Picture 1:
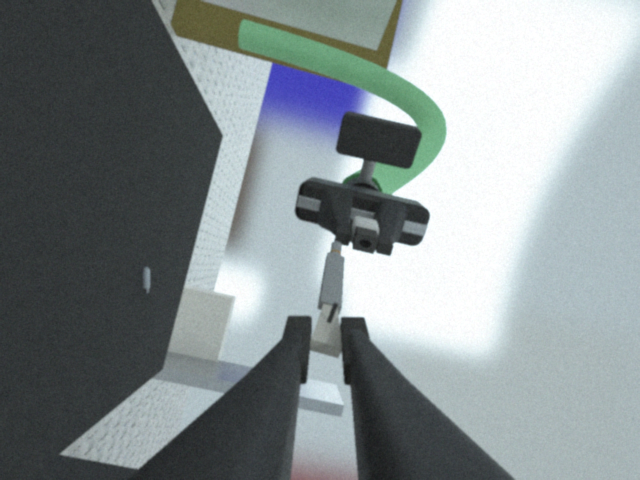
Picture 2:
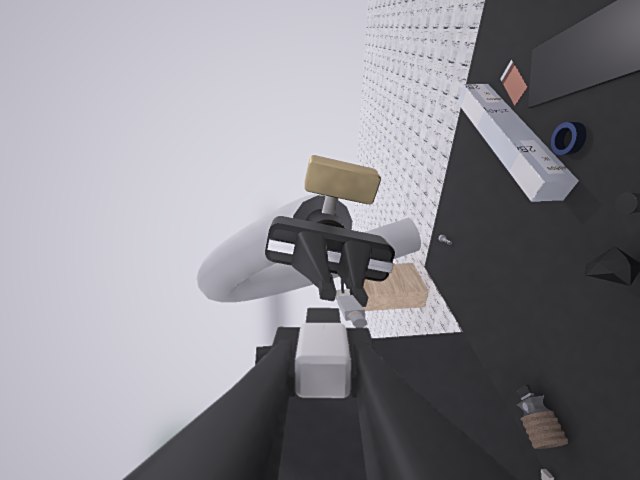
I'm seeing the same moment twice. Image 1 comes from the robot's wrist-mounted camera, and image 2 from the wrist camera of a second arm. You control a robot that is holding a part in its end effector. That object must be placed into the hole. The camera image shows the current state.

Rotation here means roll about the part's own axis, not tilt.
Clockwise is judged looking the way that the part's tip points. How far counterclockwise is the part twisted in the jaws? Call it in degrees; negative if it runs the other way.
-15
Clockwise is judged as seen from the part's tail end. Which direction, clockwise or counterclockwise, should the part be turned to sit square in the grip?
counterclockwise
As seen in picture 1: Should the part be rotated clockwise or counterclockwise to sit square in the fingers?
counterclockwise
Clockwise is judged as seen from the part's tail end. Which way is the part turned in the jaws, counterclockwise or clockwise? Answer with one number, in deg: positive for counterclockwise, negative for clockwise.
-15
